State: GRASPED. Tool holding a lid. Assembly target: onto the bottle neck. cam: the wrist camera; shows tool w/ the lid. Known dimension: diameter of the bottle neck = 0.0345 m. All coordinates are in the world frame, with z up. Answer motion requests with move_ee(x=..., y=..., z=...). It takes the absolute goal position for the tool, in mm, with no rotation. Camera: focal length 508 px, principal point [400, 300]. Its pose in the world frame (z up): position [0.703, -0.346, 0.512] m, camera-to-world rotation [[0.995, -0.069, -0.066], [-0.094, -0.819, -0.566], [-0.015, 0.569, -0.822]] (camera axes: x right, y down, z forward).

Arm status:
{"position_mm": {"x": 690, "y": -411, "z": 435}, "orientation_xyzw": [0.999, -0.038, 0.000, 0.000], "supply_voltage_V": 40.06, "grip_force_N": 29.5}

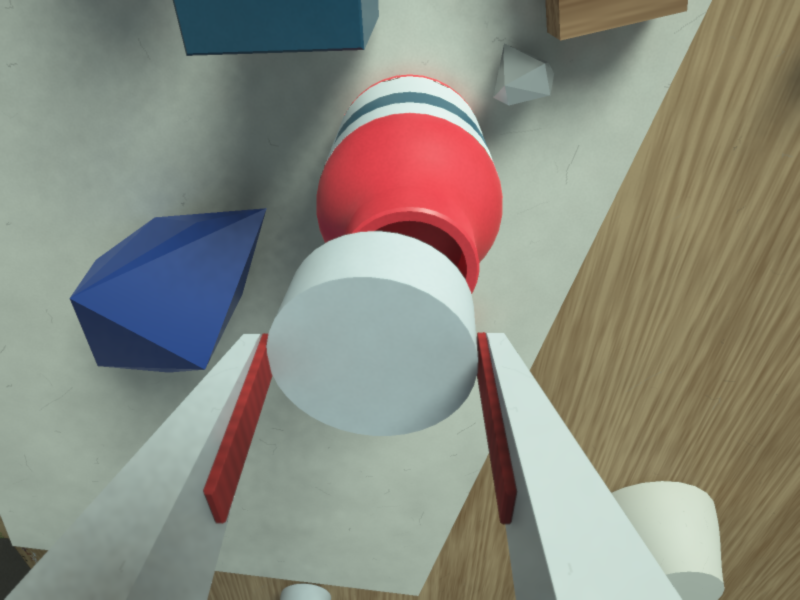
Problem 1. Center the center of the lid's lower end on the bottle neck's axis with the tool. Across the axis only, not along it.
move_ee(x=696, y=-413, z=435)
